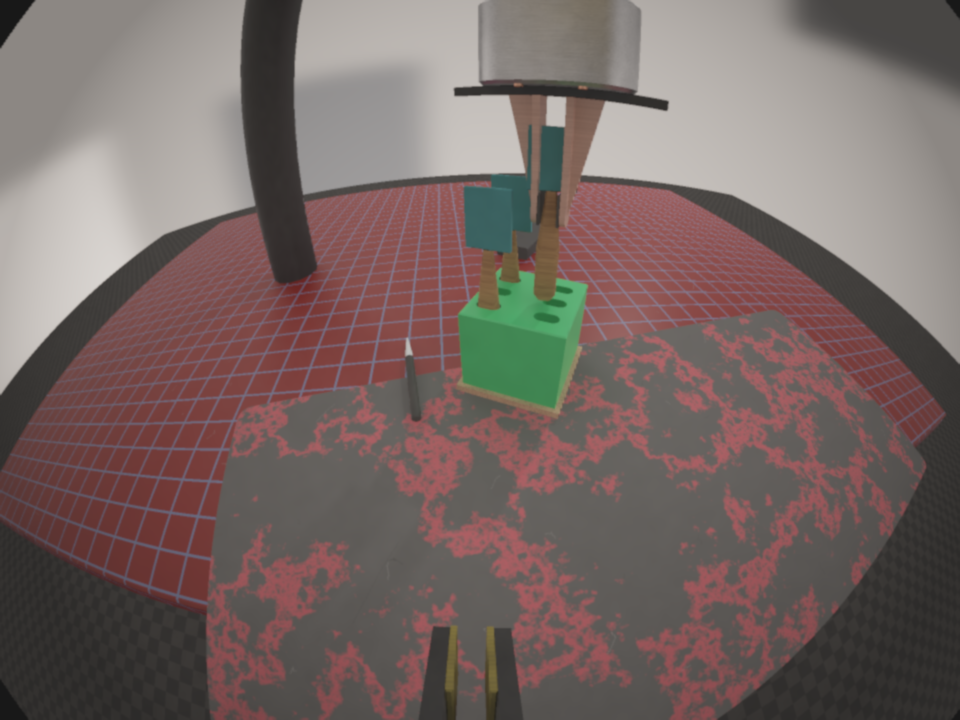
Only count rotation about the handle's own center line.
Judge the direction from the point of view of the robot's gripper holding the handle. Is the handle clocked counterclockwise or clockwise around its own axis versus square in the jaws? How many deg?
15° counterclockwise
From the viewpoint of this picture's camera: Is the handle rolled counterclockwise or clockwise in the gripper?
Counterclockwise
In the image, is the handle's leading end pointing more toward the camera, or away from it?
Away
